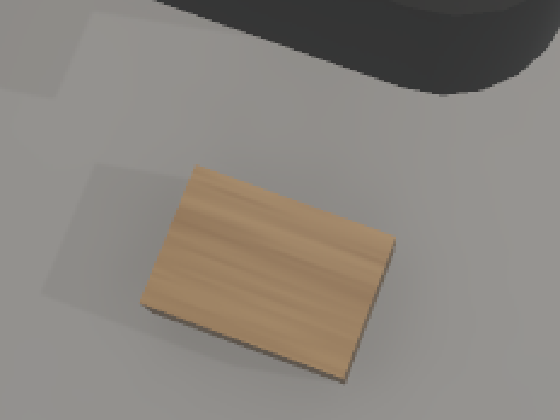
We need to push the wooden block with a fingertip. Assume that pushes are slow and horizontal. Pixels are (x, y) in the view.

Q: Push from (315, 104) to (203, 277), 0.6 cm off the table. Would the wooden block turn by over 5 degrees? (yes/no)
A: yes

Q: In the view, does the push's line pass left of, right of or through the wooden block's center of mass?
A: Left of it

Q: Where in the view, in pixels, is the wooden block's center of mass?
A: (271, 275)

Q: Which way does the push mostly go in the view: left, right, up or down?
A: down
